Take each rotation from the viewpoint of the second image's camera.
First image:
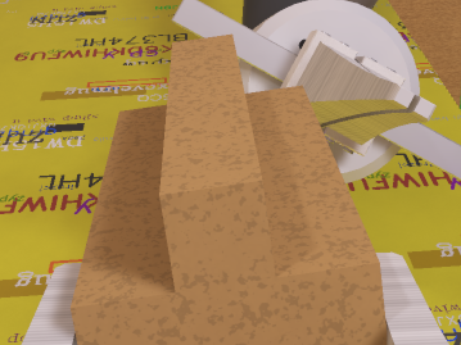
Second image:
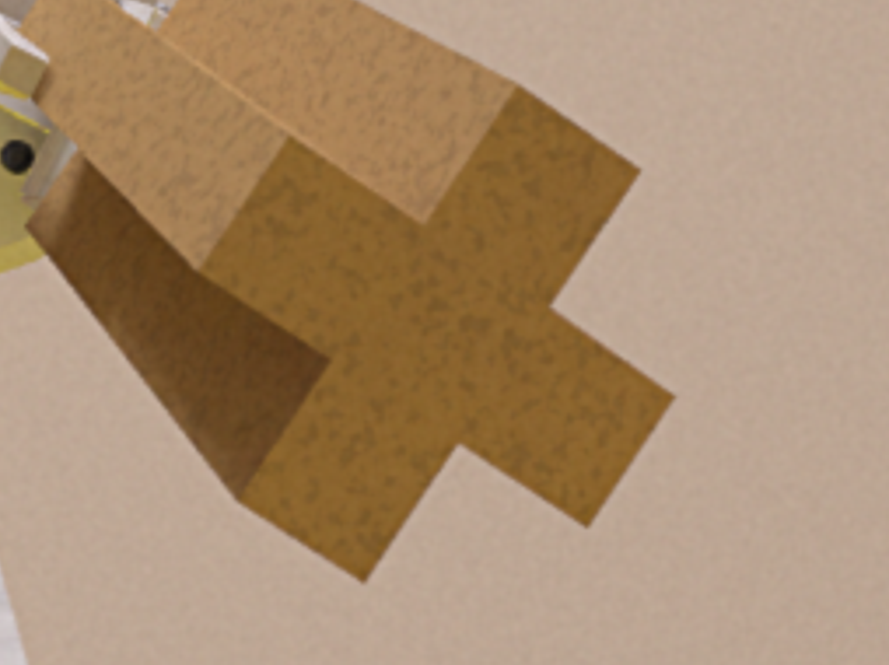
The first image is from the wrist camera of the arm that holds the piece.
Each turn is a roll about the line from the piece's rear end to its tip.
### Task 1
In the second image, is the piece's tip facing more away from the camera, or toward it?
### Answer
toward
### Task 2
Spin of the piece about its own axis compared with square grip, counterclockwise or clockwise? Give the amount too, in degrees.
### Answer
6.1° clockwise
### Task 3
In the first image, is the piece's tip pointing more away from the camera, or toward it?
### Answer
away
